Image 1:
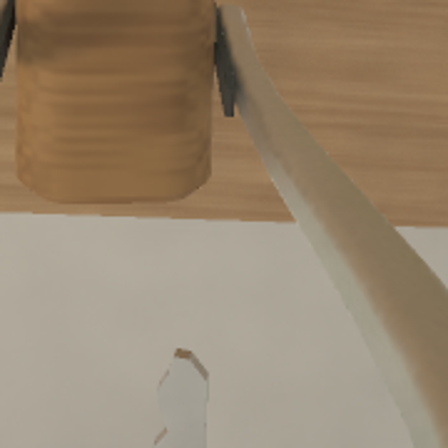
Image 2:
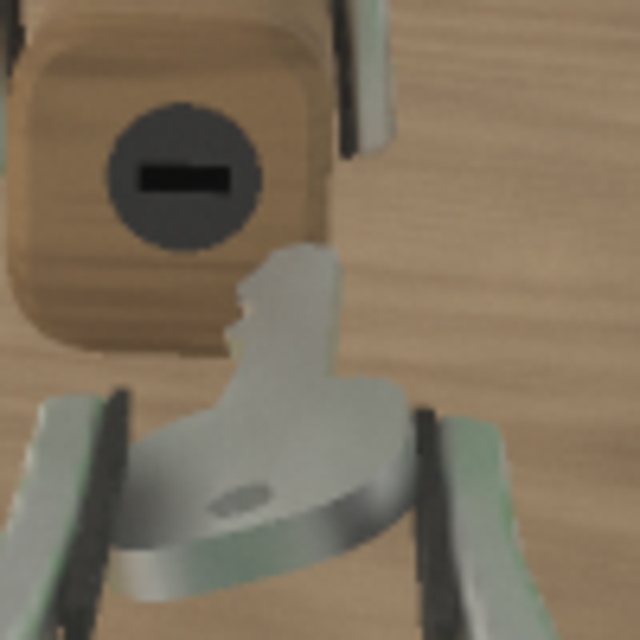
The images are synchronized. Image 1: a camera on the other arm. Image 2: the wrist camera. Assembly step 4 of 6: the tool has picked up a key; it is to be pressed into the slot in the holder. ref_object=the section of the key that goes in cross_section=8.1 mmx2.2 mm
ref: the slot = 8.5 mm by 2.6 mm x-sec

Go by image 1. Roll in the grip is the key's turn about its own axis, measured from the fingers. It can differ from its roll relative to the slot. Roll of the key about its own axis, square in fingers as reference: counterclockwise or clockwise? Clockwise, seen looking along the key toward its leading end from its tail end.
Counterclockwise
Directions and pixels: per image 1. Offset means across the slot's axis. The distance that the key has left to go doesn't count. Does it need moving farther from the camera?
Yes.
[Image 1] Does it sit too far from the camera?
No.
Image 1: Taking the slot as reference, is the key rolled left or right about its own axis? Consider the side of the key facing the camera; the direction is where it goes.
Left
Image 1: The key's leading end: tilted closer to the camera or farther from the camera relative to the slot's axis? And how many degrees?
Farther, 1°
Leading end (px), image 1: (182, 353)
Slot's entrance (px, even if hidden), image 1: (119, 164)
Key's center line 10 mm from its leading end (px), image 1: (180, 415)
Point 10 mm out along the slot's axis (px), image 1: (118, 225)
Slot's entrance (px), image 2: (183, 178)
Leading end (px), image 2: (291, 260)
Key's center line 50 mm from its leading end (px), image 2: (245, 551)
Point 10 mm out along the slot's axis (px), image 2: (175, 214)
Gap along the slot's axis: 29 mm
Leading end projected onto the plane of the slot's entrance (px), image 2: (299, 147)
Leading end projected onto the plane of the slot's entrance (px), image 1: (187, 173)
